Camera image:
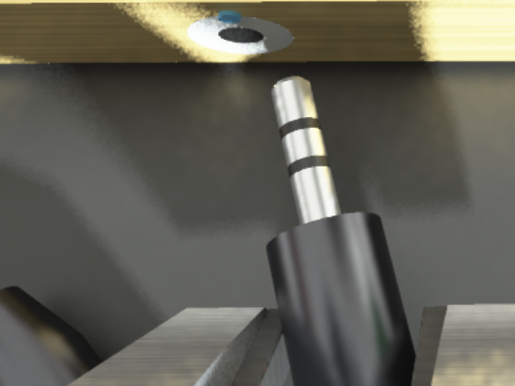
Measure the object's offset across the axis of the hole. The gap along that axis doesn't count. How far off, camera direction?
1.9 mm too close to the camera.
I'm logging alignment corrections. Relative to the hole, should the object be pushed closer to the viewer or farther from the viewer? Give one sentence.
It should be pushed farther from the viewer.
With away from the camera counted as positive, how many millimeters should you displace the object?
1.9 mm
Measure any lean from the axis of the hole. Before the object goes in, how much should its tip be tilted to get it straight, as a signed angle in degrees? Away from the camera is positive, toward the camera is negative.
-6°
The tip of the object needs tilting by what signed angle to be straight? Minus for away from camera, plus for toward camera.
+6°
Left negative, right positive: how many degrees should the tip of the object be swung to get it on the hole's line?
15°
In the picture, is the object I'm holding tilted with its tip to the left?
Yes
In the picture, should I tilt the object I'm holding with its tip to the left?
No
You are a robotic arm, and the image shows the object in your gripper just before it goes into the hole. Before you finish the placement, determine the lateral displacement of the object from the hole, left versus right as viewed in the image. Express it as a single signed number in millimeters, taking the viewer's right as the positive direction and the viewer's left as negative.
+4.6 mm
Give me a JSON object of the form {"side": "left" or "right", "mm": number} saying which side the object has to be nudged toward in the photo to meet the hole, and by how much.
{"side": "left", "mm": 4.6}
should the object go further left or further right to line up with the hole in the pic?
further left
